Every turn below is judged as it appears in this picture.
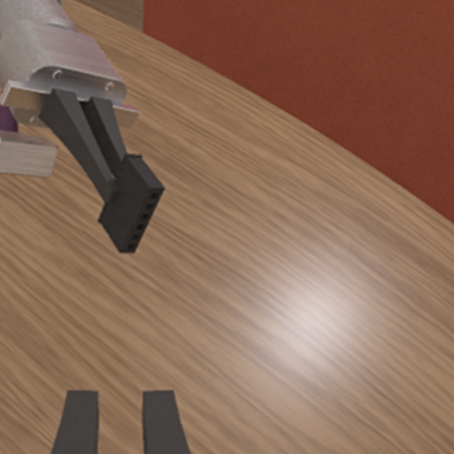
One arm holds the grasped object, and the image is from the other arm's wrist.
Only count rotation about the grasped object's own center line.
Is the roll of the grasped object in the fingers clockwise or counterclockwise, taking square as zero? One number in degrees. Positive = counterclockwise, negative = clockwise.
6
